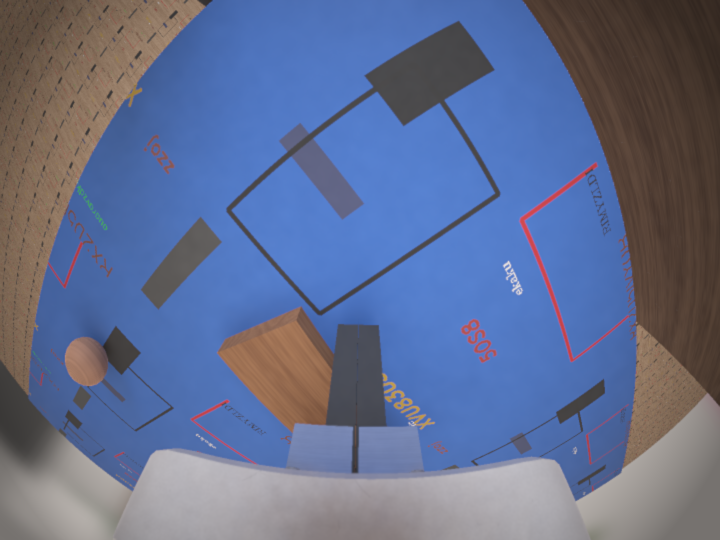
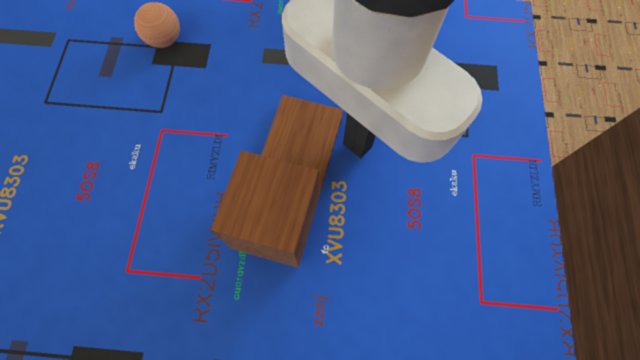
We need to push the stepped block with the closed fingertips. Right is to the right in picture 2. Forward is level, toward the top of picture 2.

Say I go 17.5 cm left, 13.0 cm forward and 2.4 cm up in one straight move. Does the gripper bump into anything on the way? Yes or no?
Yes
